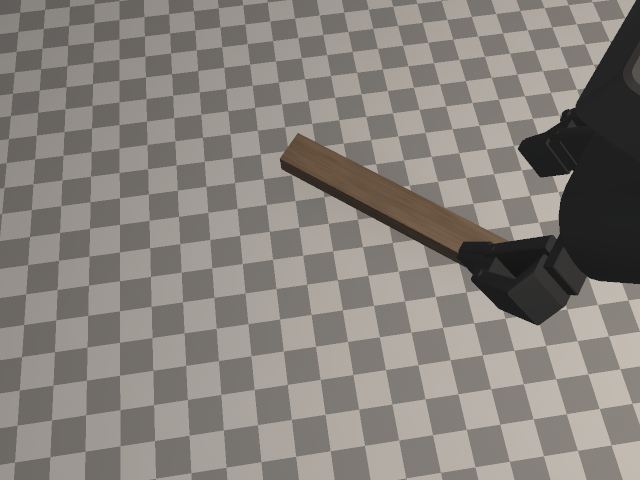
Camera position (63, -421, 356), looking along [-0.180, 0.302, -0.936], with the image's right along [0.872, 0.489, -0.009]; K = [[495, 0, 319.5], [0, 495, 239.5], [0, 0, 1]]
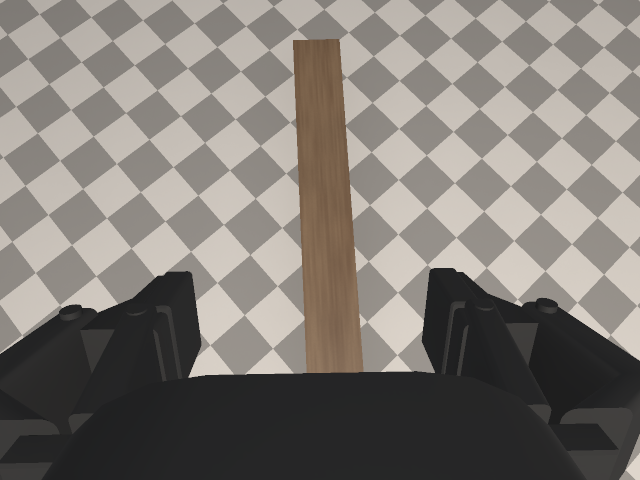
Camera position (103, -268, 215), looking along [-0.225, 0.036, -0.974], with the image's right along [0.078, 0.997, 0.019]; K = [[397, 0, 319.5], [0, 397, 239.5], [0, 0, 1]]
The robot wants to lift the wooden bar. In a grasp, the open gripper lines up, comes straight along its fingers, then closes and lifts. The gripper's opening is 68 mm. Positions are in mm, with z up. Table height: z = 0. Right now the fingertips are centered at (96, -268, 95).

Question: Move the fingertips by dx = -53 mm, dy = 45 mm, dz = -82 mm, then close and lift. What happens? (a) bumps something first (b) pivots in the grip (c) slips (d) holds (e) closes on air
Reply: a
